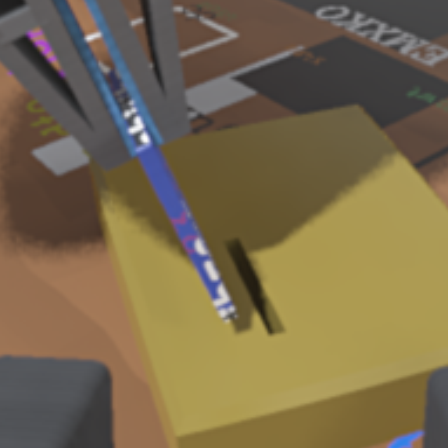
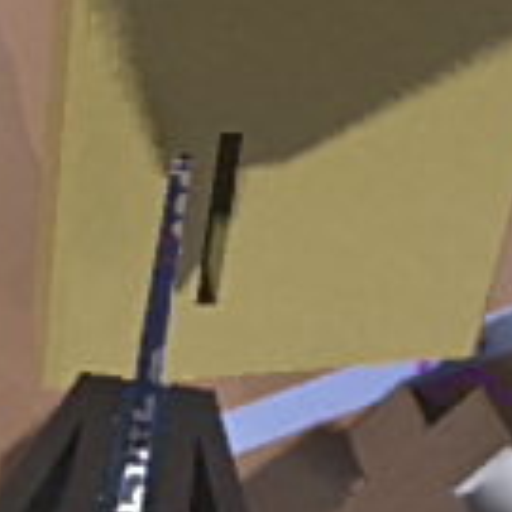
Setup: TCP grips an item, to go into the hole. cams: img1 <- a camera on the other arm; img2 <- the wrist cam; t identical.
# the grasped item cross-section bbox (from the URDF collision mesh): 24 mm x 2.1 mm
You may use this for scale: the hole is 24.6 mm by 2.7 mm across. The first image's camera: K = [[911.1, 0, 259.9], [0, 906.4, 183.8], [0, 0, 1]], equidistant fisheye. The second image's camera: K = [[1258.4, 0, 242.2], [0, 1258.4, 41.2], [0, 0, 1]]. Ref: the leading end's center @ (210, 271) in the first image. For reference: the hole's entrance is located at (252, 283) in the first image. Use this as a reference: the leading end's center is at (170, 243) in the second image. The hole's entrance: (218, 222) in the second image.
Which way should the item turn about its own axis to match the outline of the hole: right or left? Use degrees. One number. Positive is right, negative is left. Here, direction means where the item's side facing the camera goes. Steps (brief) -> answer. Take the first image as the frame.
Across its leading end, its midline runs from (203, 274) to (216, 268)
Matched to the hole, that would run from (203, 274) to (216, 268)
So it's rolled about 0°
Answer: 0
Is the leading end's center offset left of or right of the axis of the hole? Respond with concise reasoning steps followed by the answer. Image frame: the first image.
Leading end at (210, 271), hole at (252, 283)
Gap along the axis ≈ 4.0 mm
Pushed straight in, it lands at (211, 291)
Its miss has a component of 41.2 px left
Scale that way ≈ 6.43 px/mm
Offset = 41.2 / 6.43 = 6.4 mm
Answer: Left
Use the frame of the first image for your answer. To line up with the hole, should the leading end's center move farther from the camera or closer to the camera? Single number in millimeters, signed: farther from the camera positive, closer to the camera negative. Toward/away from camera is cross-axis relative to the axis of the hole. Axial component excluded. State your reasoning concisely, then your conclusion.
The first image: leading end at (210, 271), hole at (252, 283)
The second image: leading end at (170, 243), hole at (218, 222)
Let g be the gap along the axis, d the offset away from the first image's camera, and s the offset to the right in the first image
s ≈ -6.4 mm
In the first image it looks 2.2 mm out along the axis: 0.77 g + 0.64 d + 0.02 s = 2.2
In the second image it looks 0.3 mm out along the axis: 0.63 g - 0.62 d + 0.48 s = 0.3
Solving: g = 4.1 mm, d = -1.3 mm
Answer: 1.3
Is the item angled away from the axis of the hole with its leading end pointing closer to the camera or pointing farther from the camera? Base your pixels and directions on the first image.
Farther
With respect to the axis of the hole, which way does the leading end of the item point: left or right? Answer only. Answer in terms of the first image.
Right
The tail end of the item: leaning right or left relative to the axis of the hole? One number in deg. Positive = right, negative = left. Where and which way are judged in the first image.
-17
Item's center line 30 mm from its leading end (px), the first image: (132, 116)
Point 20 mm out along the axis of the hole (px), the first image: (247, 176)
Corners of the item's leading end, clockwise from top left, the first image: (185, 231), (197, 225), (238, 317), (224, 323)
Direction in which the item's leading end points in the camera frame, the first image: [0.31, 0.75, 0.58]
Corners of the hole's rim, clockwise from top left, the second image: (219, 133), (243, 132), (216, 304), (195, 306)
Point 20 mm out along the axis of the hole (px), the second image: (262, 336)
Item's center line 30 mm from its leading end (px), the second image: (139, 434)
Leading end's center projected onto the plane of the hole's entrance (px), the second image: (164, 222)
